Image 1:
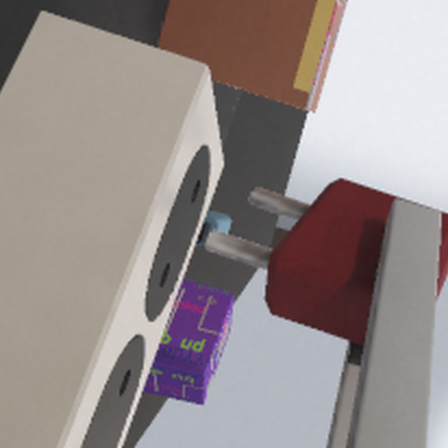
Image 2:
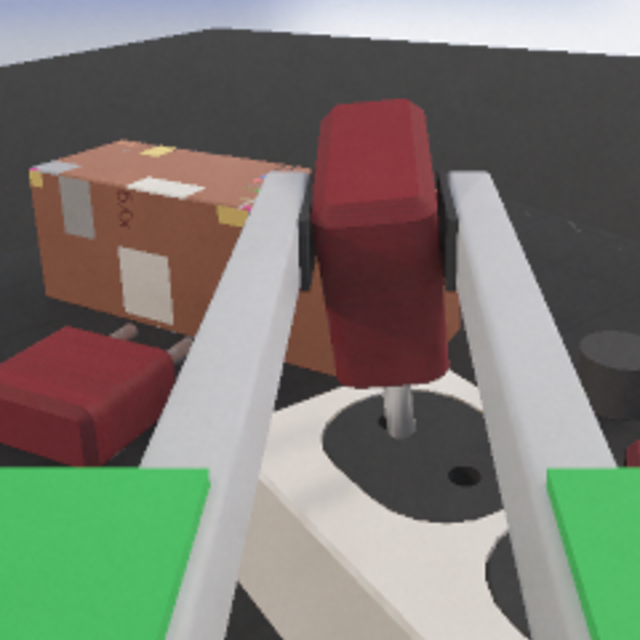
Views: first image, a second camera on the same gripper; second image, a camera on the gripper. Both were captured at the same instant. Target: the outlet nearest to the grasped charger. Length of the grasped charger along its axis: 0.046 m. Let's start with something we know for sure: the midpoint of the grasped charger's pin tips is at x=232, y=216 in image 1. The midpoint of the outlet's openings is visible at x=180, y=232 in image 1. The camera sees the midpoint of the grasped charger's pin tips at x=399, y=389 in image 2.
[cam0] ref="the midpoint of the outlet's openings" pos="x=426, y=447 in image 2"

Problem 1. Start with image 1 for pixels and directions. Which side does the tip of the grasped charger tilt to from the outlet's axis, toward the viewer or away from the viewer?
away
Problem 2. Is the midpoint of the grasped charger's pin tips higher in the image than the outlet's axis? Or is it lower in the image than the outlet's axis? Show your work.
Tip at x=232, y=216, outlet at x=180, y=232
Gap along the axis ≈ 8.7 mm
Pushed straight in, it lands at x=190, y=204
Its miss has a component of 29.8 px toward the top of the picture
Scale that way ≈ 4.82 px/mm
Offset = 29.8 / 4.82 = 6.2 mm
So: higher
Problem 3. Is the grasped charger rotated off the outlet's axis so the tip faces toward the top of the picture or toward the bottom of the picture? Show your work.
Tip at x=232, y=216
30 mm back along its center line: x=366, y=261
If it were straight, that would be at x=369, y=255
The difference has a component of 7.2 px toward the bottom of the picture
At about 4.66 px/mm, that's 7.2 / 4.66 = 1.5 mm
Its back end leans asin(1.5 / 30) = 3° that way, so its tip points toward the top of the picture
So: up
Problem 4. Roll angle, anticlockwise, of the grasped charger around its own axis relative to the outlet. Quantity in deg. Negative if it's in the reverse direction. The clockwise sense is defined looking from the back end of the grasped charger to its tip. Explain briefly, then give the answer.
Across its tip, its midline runs from x=231, y=224 to x=232, y=207
Matched to the outlet, that would run from x=234, y=219 to x=229, y=212
So it's rolled about 36° clockwise
So: -36
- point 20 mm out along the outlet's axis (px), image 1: x=276, y=258
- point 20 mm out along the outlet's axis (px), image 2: x=429, y=341
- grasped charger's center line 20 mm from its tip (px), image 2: x=388, y=295
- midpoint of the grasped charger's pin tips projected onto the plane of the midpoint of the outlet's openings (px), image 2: x=399, y=433
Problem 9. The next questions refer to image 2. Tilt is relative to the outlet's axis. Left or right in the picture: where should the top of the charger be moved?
Right
